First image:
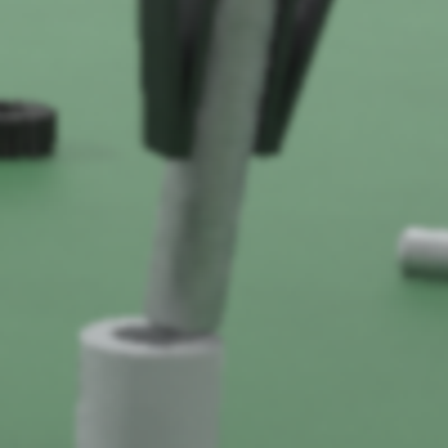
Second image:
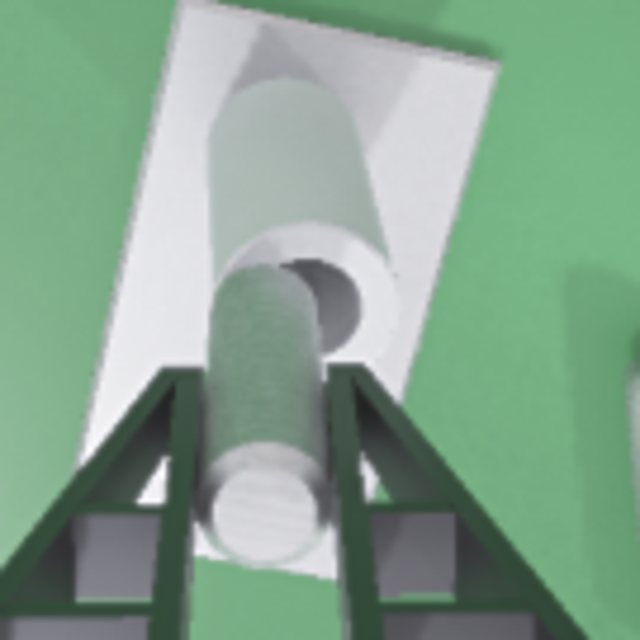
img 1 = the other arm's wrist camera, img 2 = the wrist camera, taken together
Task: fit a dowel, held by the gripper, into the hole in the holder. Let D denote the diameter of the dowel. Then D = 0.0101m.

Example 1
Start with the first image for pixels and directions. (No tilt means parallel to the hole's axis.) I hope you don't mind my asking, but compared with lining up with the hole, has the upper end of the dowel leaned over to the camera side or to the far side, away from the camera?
Camera side
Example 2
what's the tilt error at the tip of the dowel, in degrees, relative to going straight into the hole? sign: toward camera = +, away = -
-3.8°
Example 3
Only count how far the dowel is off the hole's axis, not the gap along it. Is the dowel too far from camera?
Yes
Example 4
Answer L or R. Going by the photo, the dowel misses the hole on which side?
R
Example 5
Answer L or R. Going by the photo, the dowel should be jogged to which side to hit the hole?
L
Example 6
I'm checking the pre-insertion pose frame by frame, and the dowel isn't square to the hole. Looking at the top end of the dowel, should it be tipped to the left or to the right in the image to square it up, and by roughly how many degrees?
To the left, about 5.6°
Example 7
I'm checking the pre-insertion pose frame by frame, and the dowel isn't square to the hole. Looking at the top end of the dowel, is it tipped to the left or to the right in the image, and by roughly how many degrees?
To the right, about 5.6°
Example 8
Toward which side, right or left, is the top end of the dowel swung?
right
